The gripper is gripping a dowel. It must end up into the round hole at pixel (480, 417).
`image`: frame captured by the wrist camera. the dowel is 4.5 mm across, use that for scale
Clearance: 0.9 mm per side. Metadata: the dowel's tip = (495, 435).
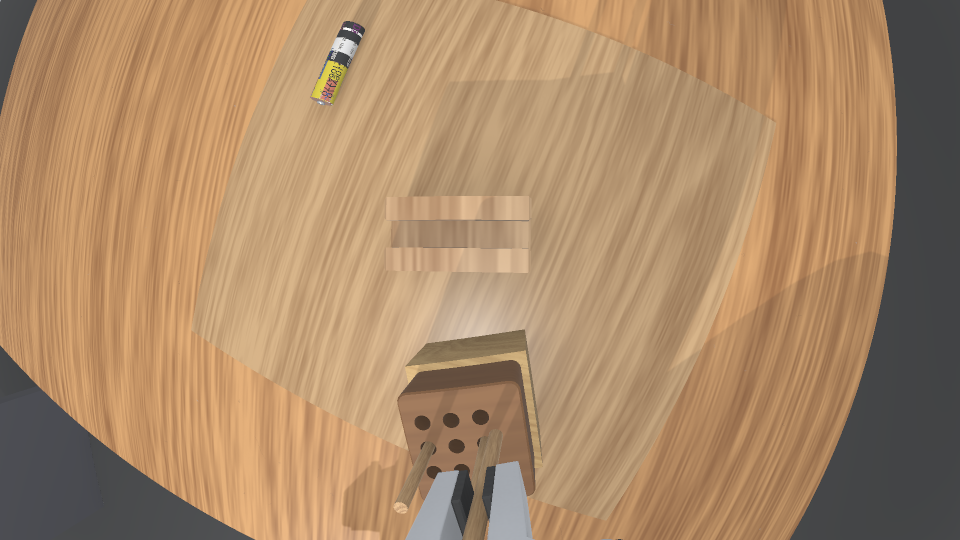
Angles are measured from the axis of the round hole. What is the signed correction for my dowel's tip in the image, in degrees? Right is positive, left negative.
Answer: -2°
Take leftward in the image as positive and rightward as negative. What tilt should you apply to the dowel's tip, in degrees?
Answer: 2°
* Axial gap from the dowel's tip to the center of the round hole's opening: 22.0 mm
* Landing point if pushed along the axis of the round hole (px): (499, 409)
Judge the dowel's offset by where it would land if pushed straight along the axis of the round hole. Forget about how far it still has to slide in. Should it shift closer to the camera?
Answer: No
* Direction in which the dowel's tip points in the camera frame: [0.13, -0.07, 0.99]
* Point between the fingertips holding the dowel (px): (482, 486)
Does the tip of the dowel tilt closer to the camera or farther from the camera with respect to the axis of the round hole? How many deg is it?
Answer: Closer, 1 deg
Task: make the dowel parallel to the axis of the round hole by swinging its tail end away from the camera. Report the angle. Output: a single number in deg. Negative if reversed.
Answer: -1
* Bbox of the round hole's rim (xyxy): [472, 409, 489, 424]
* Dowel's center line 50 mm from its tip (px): (474, 535)
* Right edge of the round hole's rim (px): (489, 418)
